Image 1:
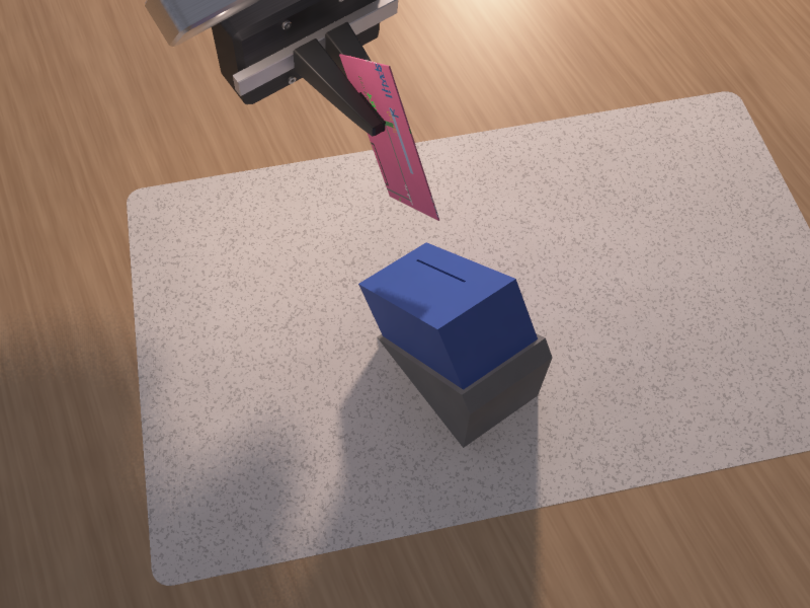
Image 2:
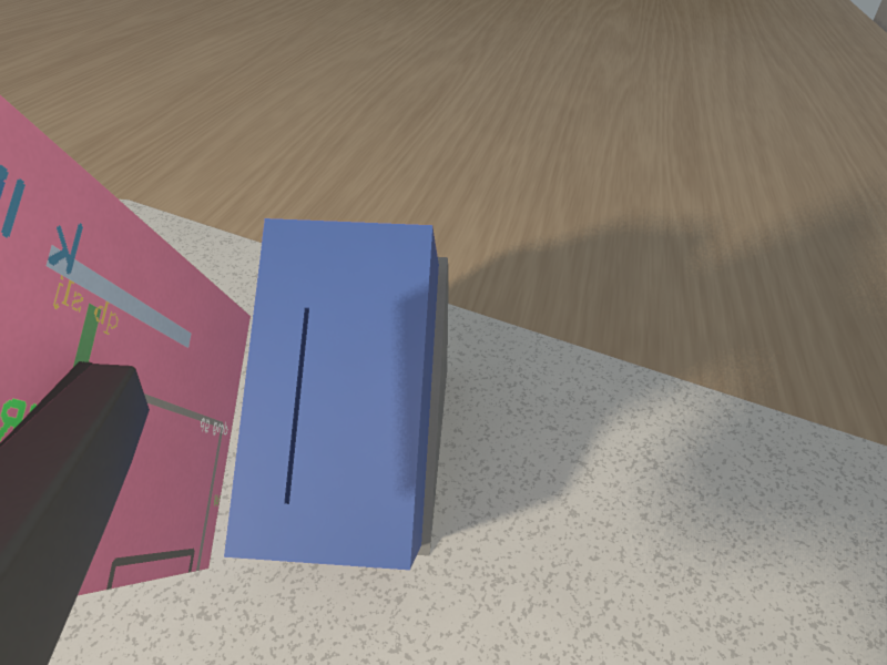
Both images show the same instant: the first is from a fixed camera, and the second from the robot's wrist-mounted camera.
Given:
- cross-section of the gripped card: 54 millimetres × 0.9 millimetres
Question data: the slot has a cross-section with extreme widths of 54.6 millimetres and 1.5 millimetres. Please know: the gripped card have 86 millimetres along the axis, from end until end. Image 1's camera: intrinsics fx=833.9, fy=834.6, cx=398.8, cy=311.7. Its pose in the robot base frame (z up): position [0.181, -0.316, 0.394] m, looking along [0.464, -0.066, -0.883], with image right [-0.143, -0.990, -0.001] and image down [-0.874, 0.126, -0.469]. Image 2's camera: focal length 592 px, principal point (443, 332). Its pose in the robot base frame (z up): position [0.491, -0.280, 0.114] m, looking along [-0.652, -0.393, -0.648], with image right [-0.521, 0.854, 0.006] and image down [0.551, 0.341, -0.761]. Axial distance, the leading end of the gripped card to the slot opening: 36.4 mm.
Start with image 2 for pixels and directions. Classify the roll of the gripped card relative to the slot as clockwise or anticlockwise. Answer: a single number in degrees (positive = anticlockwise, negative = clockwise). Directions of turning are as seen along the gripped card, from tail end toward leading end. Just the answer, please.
0.0
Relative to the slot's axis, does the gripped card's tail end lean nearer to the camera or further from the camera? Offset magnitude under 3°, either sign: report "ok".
ok
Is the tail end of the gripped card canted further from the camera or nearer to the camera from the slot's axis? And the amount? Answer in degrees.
Further, 1.5°
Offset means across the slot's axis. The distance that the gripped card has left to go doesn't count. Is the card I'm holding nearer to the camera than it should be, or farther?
It's farther than it should be.
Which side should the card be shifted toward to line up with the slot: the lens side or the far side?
the lens side
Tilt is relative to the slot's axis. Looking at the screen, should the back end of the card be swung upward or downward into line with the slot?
downward
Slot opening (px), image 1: (439, 270)
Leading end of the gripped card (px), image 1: (413, 208)
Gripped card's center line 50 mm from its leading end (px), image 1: (385, 125)
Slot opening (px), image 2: (297, 402)
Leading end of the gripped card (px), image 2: (229, 434)
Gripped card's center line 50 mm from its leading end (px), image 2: (83, 387)
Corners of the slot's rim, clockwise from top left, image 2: (304, 310), (309, 310), (289, 500), (284, 500)
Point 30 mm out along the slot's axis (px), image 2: (260, 393)
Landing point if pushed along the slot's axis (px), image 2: (281, 436)
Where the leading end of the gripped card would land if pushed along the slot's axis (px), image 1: (436, 263)
